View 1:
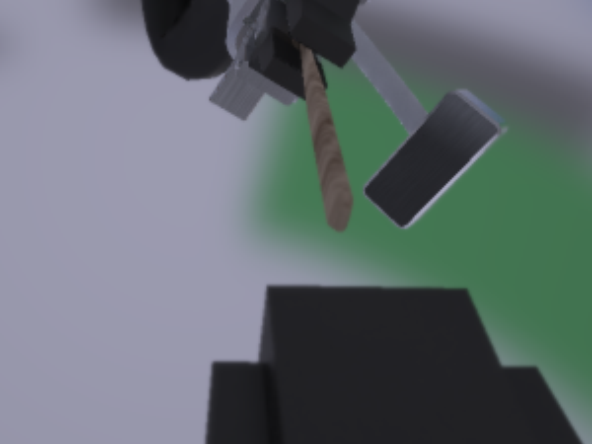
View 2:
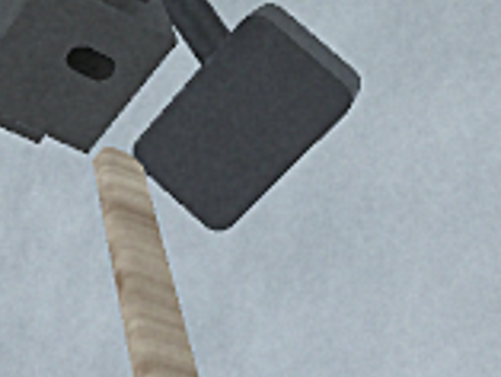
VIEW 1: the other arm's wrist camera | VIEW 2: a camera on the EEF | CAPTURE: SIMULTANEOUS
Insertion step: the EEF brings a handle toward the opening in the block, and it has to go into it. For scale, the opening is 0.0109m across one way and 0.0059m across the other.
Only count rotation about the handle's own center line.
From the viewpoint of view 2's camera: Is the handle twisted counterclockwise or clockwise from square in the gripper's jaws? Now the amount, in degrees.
Clockwise, 21°

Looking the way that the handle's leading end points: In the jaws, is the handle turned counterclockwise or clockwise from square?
Clockwise

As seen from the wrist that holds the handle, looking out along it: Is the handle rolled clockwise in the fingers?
Yes
